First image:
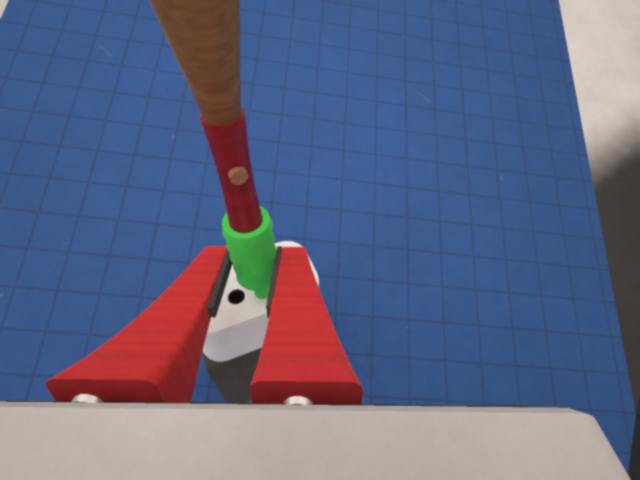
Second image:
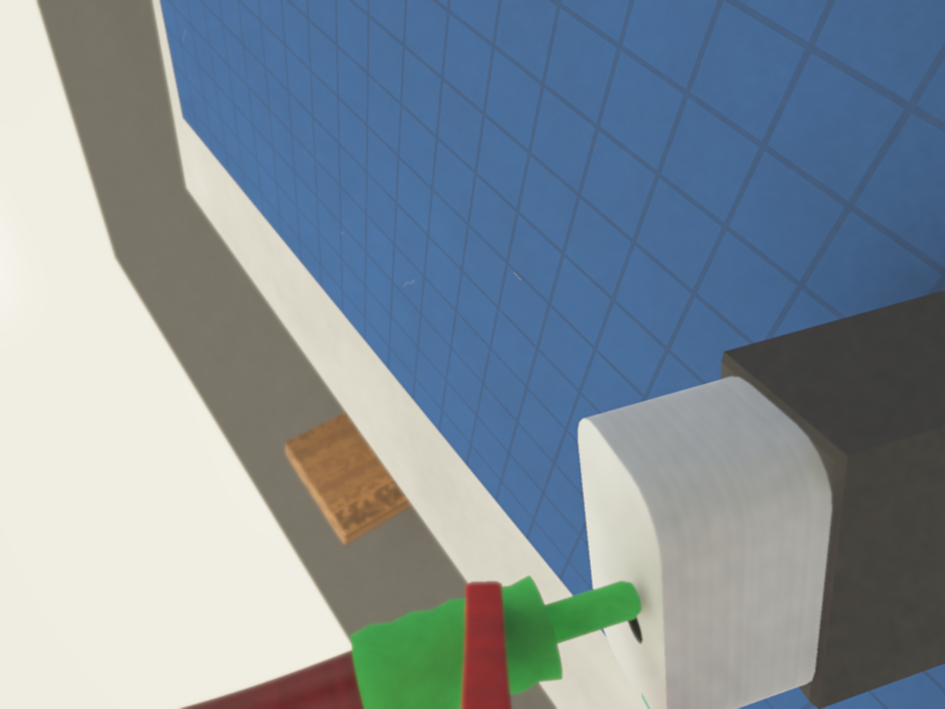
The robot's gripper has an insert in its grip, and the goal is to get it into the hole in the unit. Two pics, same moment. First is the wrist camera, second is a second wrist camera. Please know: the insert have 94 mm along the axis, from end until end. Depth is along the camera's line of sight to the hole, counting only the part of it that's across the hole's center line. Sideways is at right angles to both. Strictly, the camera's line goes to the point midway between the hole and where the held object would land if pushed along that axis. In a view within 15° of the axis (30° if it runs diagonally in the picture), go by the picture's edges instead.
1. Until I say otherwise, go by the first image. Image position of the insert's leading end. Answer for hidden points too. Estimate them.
(262, 294)
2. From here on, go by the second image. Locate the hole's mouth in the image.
(633, 622)
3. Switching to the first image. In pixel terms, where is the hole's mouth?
(236, 296)
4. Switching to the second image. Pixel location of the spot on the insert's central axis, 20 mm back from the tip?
(493, 642)
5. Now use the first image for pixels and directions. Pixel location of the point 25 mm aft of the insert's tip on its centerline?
(252, 249)
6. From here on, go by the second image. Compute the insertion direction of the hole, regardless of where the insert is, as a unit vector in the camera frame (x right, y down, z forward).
[0.96, -0.25, 0.15]
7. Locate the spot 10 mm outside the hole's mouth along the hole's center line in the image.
(567, 644)
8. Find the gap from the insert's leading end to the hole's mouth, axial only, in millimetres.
0.7
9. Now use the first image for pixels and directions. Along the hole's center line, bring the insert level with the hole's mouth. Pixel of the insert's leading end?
(262, 295)
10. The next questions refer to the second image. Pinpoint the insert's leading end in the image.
(635, 597)
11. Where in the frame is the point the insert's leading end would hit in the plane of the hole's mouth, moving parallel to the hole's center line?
(639, 595)
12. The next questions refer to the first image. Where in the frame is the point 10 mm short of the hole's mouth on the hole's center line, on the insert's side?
(230, 280)
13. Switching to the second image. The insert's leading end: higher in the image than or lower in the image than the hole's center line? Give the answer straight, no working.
higher
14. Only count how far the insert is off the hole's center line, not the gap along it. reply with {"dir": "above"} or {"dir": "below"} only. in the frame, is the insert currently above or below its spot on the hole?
{"dir": "above"}
